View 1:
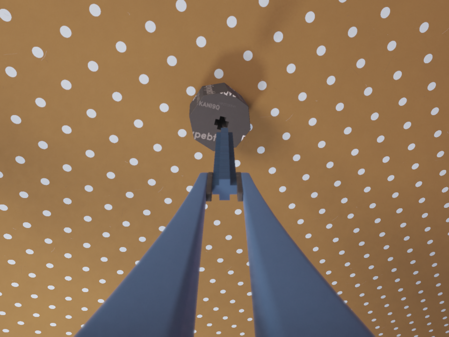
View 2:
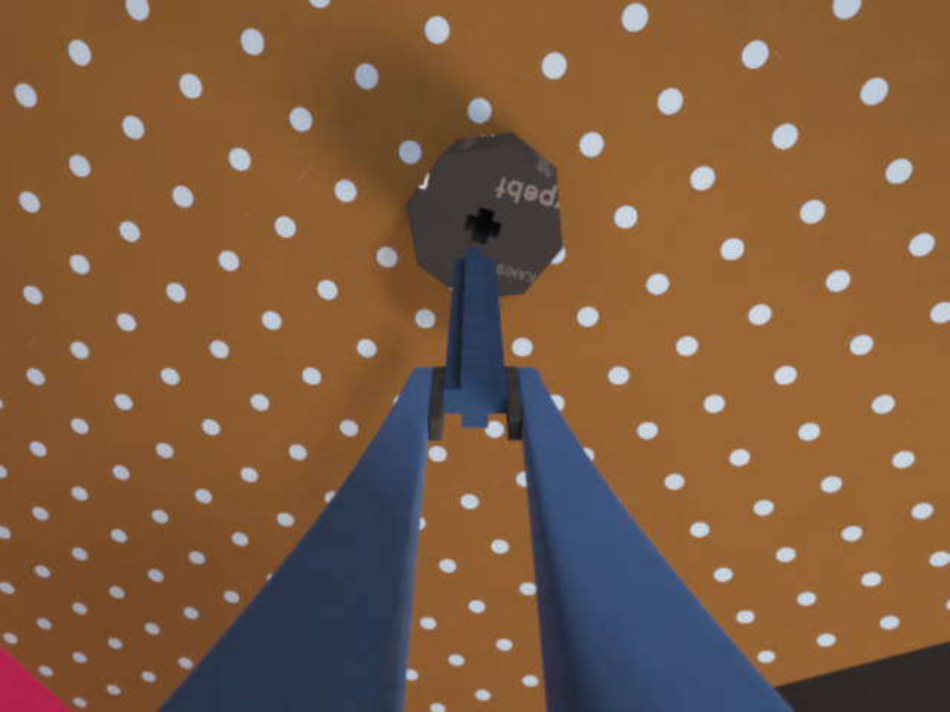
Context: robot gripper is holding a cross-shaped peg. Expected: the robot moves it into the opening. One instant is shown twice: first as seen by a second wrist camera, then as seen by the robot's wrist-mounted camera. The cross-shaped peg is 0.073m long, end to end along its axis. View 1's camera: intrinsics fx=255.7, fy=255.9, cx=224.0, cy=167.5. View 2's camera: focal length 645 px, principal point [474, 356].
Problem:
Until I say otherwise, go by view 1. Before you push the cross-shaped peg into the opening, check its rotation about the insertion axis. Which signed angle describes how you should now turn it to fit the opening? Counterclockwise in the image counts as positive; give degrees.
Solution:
-14°
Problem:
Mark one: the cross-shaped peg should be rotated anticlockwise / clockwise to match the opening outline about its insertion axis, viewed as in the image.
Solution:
clockwise
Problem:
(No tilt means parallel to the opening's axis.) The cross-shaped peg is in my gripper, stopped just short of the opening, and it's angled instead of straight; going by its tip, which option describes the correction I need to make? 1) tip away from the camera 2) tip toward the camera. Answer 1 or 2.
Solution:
2
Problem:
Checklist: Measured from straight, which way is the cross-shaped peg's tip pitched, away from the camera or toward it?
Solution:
The tip is pitched 3° away from the camera.
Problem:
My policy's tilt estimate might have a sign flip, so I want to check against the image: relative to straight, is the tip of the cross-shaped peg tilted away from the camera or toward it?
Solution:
The tip is tilted away from the camera.
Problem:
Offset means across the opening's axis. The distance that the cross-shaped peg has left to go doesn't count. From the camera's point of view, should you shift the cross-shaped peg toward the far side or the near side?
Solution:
The far side
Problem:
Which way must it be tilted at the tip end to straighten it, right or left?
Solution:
left
